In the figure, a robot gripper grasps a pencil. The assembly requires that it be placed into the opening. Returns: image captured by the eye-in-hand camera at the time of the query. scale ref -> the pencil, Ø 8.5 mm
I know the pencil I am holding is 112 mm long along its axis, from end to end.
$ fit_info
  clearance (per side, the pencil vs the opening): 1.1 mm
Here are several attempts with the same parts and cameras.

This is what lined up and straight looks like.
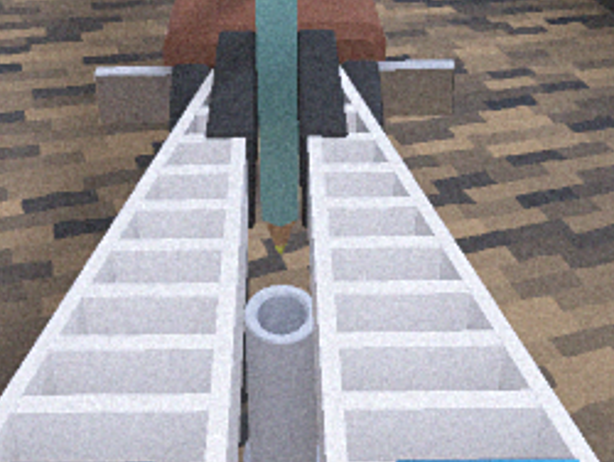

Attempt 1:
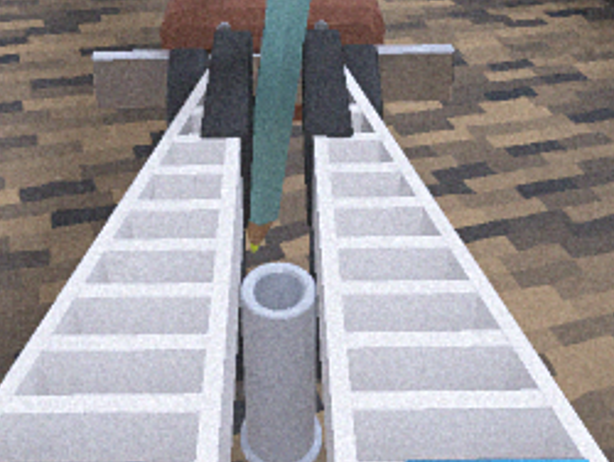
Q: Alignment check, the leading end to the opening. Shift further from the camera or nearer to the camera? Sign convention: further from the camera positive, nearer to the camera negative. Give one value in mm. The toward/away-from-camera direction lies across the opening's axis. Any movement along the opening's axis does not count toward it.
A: 0.1
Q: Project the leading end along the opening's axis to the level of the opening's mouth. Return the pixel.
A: [255, 289]

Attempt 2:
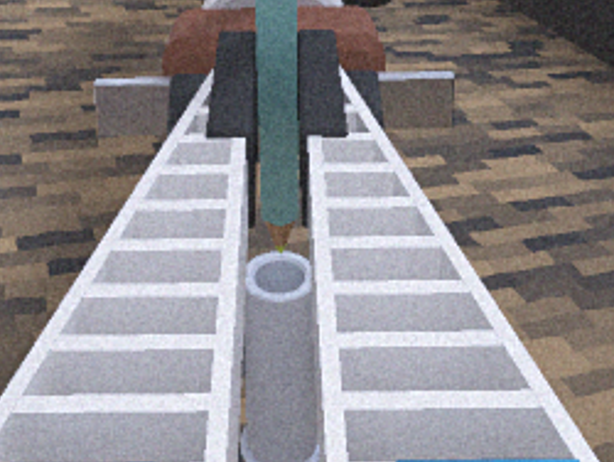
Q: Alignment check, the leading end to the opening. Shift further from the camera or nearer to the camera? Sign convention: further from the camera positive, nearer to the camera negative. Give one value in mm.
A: 1.5
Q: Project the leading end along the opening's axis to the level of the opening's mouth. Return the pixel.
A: [281, 278]

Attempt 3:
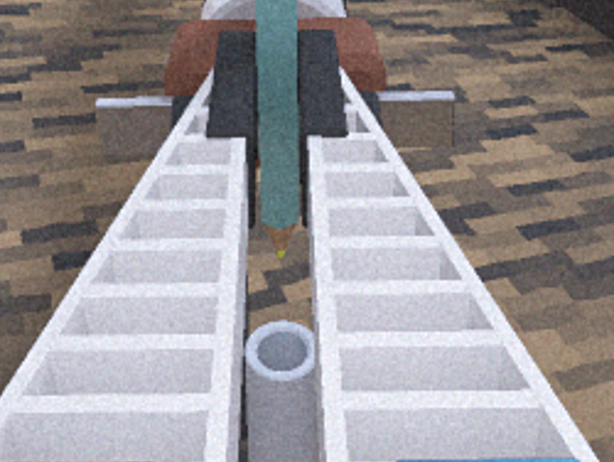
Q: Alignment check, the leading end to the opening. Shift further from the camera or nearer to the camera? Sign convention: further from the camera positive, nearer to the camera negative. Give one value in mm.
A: -1.0
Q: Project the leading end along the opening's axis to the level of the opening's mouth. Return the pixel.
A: [282, 344]

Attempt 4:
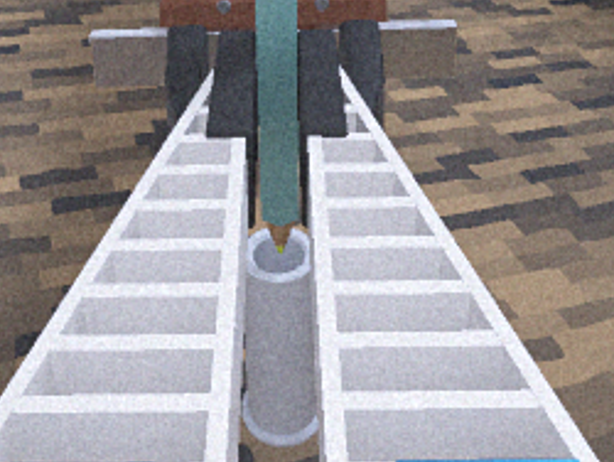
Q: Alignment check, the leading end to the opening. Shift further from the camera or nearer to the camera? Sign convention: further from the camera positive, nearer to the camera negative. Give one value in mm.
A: 0.3
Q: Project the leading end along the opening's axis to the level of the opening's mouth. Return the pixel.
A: [280, 252]

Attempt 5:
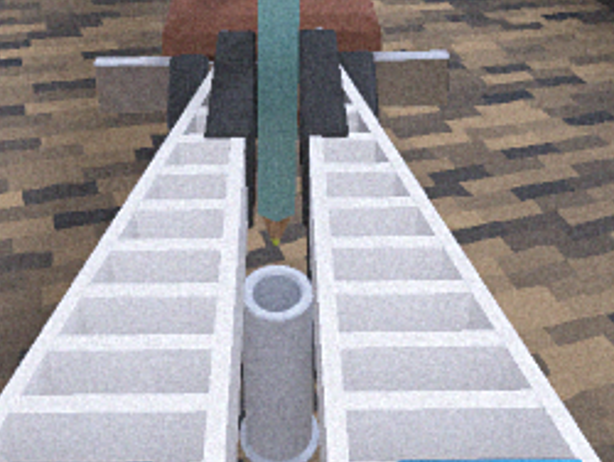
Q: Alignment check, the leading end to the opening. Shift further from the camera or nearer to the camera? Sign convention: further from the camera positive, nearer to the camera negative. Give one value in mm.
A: 2.8
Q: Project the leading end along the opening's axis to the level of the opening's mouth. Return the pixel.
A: [277, 300]

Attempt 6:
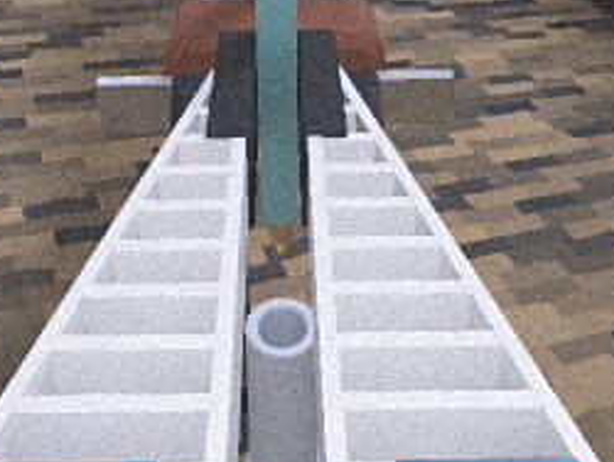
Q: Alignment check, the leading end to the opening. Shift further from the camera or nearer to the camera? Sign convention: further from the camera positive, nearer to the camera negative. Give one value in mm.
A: 0.6
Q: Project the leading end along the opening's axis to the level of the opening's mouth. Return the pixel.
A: [281, 328]

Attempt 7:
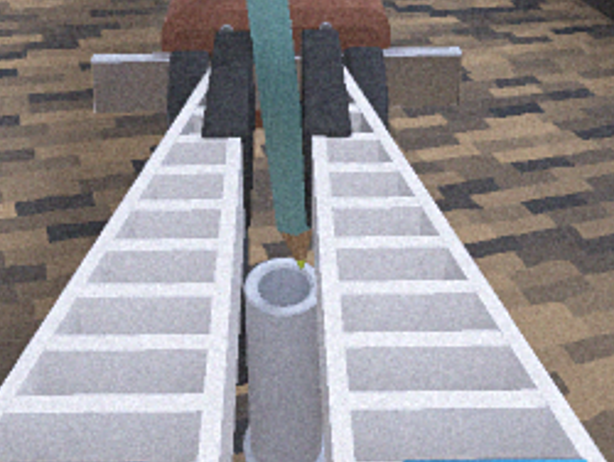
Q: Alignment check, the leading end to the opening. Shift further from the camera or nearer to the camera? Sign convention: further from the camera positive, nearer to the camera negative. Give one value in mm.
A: 0.1
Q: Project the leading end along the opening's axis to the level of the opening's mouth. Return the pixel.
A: [301, 284]
